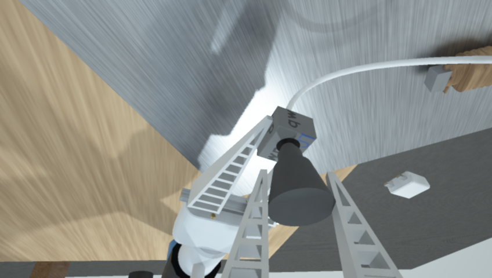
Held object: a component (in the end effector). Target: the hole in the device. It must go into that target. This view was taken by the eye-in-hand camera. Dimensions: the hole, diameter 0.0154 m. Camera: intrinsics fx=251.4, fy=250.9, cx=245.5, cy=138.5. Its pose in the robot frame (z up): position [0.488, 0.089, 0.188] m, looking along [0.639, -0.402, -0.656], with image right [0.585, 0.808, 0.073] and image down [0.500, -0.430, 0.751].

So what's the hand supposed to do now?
Tilt the component's tail end 5 deg left and 4 deg away from the camera, pivoting on its tip. Move the component 2.2 mm away from the camera. Then slide it straight in.
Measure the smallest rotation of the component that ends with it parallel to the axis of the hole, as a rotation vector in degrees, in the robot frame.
[6, 1, 1]
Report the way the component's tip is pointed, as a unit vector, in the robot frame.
[0.13, -0.03, -0.99]
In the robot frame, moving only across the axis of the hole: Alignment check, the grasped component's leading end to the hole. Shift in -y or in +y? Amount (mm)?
-y, 0.8 mm
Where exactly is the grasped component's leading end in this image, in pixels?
(288,147)
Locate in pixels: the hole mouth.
(288,146)
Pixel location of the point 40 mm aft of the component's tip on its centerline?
(299,201)
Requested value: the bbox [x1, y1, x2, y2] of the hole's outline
[276, 137, 300, 153]
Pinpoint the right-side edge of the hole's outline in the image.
(300,145)
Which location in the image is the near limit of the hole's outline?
(287,137)
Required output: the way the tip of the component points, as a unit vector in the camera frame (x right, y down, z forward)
[-0.02, -0.67, 0.74]
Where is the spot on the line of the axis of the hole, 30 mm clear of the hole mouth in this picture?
(291,185)
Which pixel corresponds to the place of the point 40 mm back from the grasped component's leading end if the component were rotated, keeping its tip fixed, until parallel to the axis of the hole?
(293,205)
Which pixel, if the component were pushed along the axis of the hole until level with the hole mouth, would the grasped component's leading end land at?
(287,143)
